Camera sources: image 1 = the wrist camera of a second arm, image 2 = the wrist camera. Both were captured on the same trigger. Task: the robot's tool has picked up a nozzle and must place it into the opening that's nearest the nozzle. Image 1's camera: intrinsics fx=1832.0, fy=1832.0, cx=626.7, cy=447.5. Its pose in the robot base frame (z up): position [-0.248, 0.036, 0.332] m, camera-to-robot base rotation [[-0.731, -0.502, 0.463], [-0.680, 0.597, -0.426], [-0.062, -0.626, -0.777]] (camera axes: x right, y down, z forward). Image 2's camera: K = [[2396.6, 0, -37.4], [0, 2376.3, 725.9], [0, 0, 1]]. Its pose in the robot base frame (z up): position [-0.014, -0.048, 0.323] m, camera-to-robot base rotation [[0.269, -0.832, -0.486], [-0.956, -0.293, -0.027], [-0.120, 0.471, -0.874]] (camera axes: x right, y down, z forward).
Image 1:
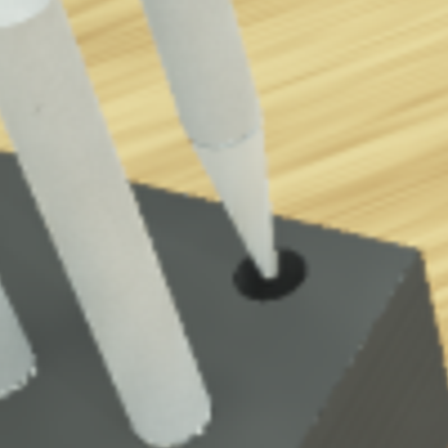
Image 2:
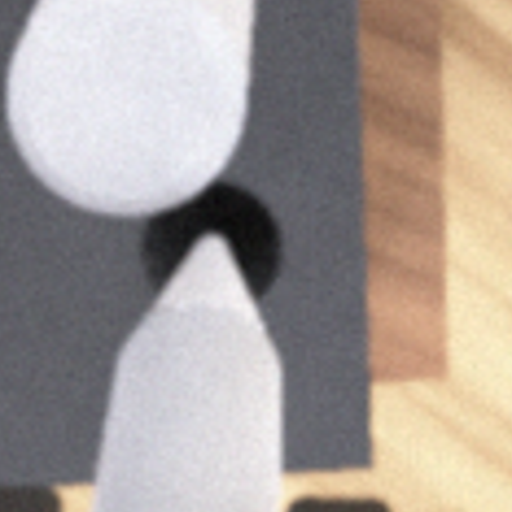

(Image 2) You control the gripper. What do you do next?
It's lined up and straight, so push it straight in.
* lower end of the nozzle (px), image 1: [269, 273]
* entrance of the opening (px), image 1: [270, 274]
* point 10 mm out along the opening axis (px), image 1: [255, 226]
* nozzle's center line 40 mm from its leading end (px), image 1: [204, 62]
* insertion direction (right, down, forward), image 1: [0.06, 0.63, 0.78]
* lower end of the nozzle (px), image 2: [211, 249]
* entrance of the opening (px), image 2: [211, 250]
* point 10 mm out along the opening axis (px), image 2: [207, 289]
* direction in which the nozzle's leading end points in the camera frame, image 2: [0.12, -0.47, 0.87]
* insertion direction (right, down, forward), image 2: [0.12, -0.47, 0.87]
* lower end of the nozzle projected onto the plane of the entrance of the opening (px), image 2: [211, 248]
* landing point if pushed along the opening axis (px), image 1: [269, 273]

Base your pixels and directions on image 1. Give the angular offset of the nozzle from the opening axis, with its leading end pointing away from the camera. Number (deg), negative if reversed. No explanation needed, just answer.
0
